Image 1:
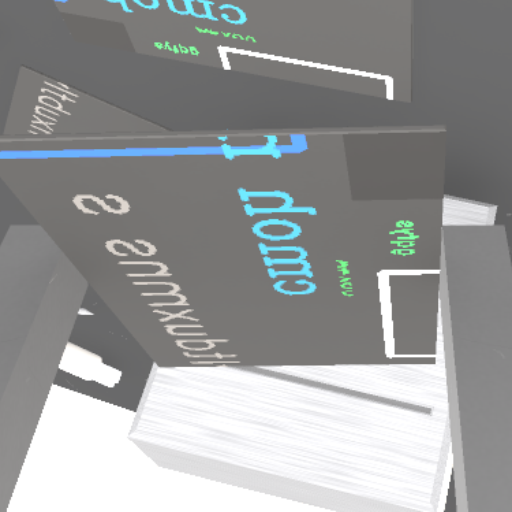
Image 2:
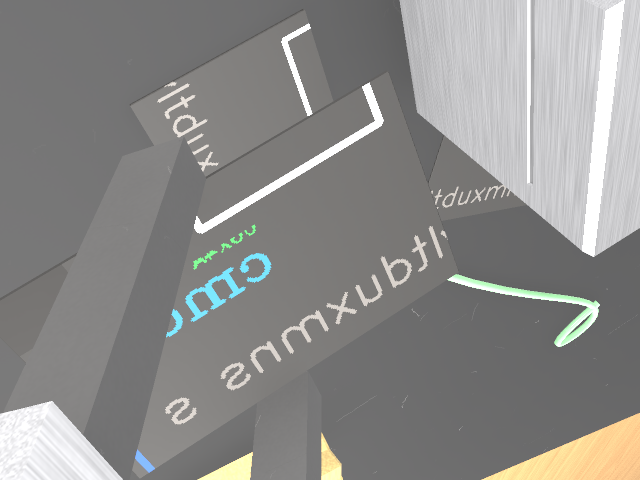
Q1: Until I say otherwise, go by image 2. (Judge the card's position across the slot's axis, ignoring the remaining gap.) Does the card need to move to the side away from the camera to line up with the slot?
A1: Yes

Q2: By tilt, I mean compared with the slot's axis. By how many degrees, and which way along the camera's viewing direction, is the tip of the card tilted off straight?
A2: 2° toward the camera

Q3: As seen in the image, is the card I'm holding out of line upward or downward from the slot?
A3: downward

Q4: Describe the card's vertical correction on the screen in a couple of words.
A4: Move it up

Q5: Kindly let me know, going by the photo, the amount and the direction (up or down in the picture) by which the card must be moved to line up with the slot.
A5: Up, 4 mm

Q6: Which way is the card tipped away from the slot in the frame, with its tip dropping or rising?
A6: rising

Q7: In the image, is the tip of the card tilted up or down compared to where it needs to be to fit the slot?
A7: up

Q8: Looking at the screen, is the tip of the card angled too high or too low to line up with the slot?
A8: Too high
